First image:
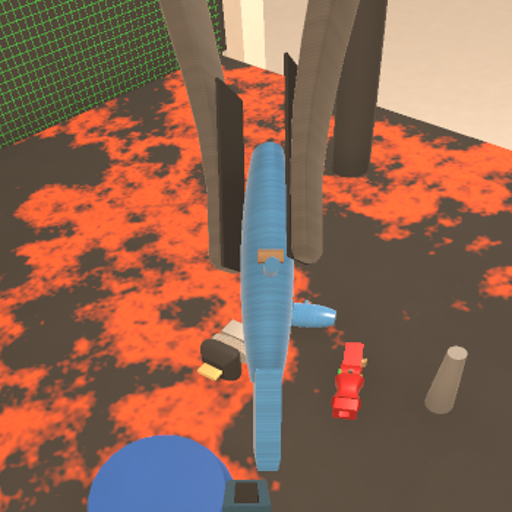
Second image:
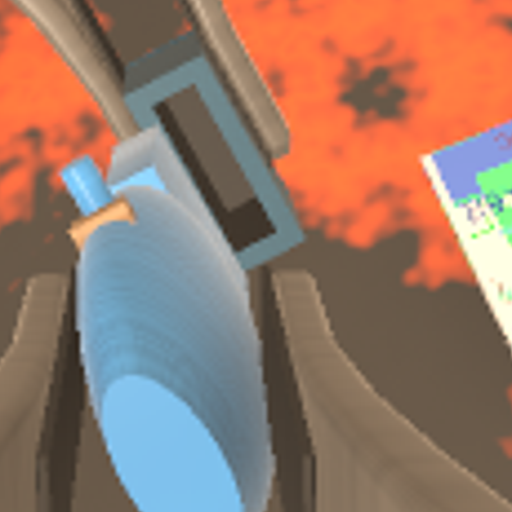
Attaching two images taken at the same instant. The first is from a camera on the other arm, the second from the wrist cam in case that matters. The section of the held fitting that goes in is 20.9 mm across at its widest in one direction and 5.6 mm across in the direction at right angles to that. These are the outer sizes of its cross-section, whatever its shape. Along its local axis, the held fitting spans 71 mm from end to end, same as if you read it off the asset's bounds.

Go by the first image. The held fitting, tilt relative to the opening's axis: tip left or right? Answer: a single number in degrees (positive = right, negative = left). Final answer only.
-1
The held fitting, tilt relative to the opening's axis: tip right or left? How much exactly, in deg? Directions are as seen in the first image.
left, 1°
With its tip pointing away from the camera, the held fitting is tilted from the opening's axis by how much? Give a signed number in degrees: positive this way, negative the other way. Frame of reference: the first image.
0
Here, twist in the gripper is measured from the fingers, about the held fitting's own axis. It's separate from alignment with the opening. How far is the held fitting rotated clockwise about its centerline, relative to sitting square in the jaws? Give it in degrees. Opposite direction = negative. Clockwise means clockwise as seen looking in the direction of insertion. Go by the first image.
-28
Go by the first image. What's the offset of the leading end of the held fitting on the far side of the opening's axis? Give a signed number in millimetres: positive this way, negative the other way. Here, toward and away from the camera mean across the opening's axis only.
0.4
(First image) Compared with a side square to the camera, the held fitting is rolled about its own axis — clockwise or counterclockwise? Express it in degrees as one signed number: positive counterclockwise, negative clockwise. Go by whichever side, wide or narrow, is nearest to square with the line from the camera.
4
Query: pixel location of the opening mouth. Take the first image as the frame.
(246, 491)
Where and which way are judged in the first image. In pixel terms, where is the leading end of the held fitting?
(265, 463)
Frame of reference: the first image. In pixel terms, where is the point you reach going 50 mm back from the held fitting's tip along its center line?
(266, 254)
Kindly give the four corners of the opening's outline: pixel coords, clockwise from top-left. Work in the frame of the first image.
(235, 482), (256, 481), (259, 502), (233, 503)
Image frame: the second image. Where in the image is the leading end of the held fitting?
(180, 204)
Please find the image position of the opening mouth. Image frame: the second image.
(214, 169)
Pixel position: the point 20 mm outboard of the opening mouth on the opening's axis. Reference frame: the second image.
(221, 211)
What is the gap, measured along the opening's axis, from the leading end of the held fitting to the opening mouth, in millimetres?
7.0 mm
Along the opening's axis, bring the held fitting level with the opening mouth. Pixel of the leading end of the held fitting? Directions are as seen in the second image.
(179, 189)
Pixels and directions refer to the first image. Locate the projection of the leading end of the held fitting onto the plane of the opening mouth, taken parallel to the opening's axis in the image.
(266, 490)
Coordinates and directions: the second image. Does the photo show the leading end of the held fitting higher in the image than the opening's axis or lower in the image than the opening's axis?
lower
